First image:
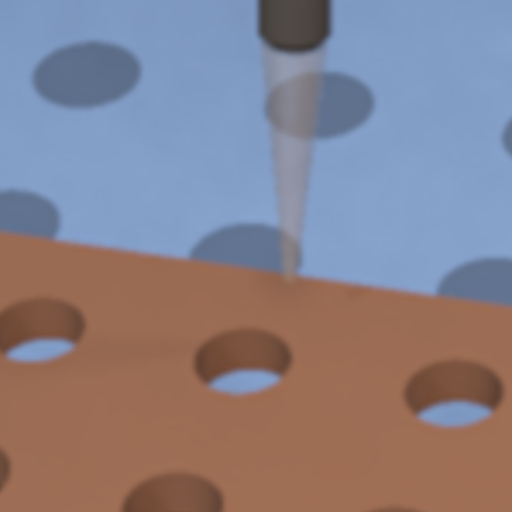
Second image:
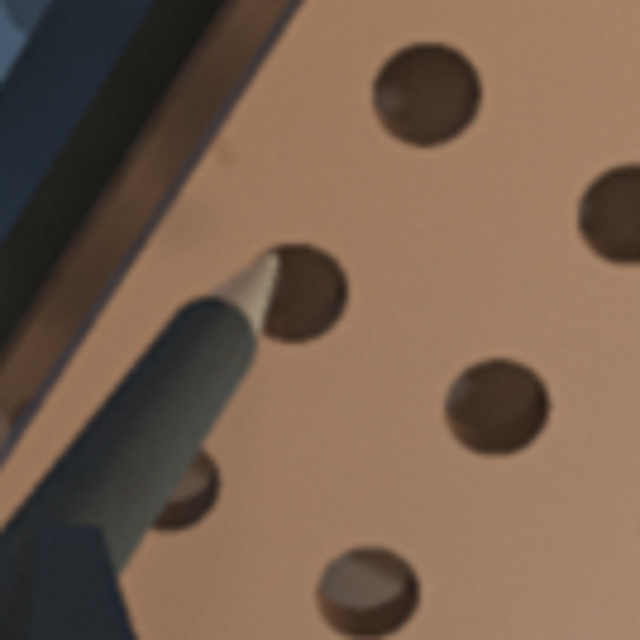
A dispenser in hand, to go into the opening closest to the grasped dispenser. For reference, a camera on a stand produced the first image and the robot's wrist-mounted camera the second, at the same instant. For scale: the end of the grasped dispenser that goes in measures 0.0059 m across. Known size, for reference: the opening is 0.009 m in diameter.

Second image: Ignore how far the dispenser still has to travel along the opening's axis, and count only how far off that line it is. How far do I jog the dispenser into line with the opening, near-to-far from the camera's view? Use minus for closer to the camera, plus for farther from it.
+6.0 mm
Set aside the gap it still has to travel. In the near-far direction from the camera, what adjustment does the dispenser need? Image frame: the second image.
Move it farther from the camera.
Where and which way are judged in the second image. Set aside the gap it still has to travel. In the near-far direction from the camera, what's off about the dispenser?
It's too near the camera.
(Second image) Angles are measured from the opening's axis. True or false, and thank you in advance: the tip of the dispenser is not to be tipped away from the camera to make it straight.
True
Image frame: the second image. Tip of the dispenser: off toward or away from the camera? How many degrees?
Away, 11°
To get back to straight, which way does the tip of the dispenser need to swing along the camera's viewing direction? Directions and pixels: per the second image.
Toward the camera
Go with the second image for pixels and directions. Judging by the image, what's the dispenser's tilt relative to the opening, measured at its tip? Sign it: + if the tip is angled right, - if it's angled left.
12°
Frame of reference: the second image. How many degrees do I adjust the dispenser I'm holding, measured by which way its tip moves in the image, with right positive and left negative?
-12°
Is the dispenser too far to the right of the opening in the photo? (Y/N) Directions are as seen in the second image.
N
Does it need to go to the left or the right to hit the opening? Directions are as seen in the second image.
right
